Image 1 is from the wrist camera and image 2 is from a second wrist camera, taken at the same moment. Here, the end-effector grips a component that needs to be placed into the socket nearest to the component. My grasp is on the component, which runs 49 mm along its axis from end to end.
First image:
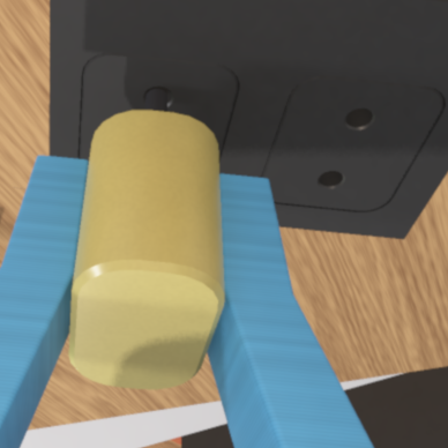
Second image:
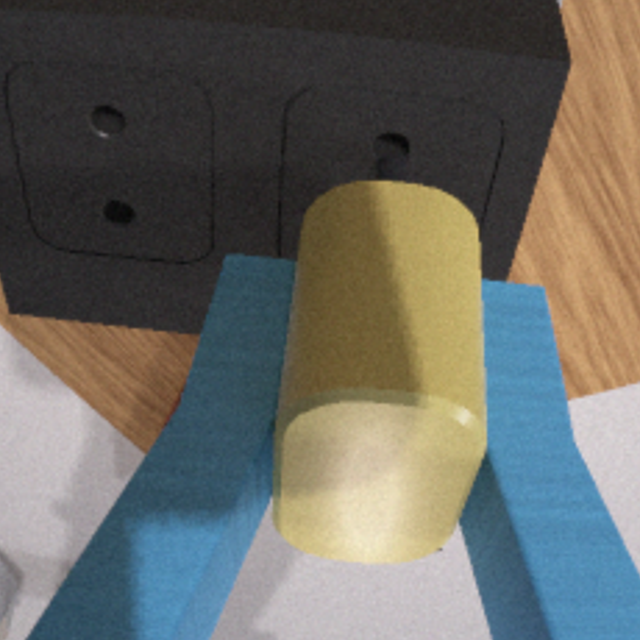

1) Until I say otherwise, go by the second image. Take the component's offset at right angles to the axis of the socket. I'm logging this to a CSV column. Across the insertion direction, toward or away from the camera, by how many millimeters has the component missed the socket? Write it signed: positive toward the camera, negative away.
-2
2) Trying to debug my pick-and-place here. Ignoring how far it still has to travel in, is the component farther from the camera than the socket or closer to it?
Farther
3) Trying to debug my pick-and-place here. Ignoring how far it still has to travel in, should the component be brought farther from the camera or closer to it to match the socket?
Closer
